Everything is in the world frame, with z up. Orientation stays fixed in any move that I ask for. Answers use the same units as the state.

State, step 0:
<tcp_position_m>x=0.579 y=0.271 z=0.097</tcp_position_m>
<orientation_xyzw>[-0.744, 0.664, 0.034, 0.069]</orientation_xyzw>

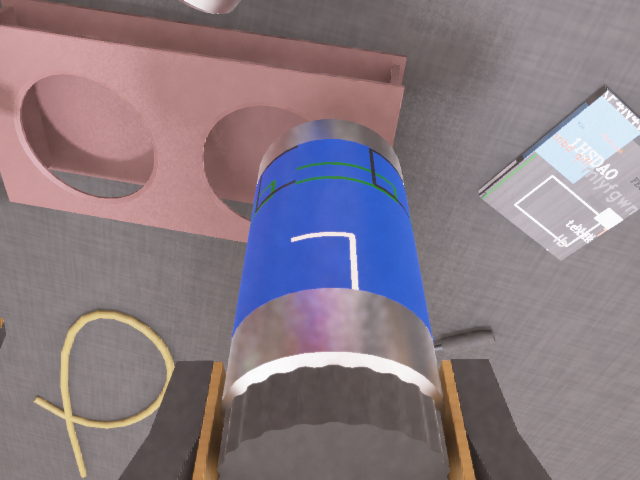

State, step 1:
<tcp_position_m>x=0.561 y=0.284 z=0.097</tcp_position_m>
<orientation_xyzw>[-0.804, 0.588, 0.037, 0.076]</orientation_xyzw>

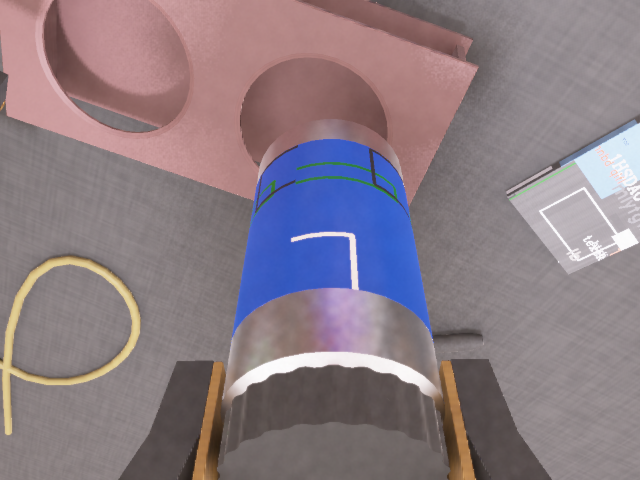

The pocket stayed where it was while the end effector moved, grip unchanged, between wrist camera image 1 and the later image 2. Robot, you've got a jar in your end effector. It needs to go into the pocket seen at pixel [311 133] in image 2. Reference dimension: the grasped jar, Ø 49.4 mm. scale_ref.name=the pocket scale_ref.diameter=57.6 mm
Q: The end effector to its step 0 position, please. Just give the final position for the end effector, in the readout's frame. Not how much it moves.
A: x=0.579 y=0.271 z=0.097
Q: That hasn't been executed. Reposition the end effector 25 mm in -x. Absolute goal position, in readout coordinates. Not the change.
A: x=0.536 y=0.284 z=0.097
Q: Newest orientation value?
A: [-0.804, 0.588, 0.037, 0.076]
